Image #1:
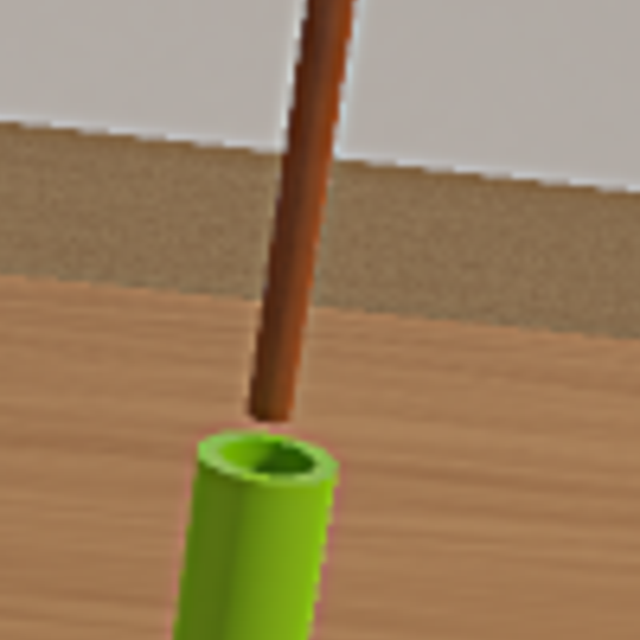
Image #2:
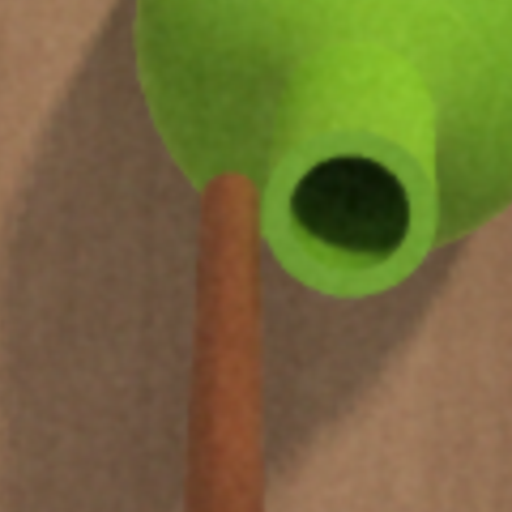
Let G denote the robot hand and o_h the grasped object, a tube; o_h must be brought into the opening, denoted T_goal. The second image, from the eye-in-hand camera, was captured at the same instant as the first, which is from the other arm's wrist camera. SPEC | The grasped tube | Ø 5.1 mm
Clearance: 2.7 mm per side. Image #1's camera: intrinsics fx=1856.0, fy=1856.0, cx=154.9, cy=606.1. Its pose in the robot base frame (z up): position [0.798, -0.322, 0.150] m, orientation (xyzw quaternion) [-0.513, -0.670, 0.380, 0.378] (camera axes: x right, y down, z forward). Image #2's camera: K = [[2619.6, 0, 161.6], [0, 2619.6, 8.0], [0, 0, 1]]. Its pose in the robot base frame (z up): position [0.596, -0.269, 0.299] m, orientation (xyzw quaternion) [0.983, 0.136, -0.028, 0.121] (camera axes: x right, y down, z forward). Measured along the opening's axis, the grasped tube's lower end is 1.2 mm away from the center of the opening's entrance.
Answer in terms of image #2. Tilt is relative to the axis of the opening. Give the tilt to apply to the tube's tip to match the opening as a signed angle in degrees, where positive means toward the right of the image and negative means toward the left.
+3°
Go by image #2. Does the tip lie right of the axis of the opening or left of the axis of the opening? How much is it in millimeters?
Left, 10.3 mm
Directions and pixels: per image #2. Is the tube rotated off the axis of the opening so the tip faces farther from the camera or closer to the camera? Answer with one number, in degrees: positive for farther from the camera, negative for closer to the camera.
0
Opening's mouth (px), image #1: (267, 457)
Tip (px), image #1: (268, 414)
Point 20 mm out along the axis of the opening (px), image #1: (295, 274)
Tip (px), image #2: (230, 200)
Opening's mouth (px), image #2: (349, 213)
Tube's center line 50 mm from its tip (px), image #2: (225, 431)
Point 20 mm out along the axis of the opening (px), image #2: (344, 291)
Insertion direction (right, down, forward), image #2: [0.09, -0.23, 0.97]
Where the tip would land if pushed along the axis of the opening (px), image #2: (231, 196)
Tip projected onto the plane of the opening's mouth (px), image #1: (266, 425)
